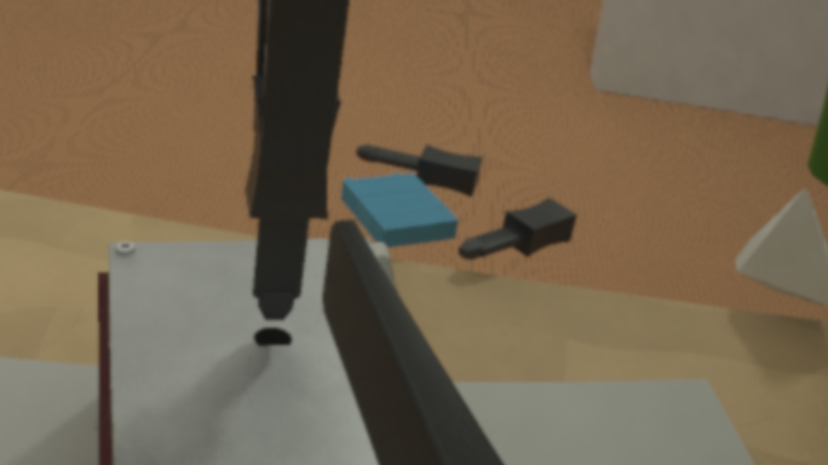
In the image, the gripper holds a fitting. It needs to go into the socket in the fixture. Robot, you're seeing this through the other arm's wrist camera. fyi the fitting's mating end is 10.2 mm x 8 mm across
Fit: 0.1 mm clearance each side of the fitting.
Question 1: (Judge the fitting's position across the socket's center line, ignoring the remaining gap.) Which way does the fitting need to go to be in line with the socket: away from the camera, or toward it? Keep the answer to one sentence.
It needs to go toward the camera.

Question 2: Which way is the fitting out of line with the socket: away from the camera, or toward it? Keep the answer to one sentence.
It is out of line away from the camera.
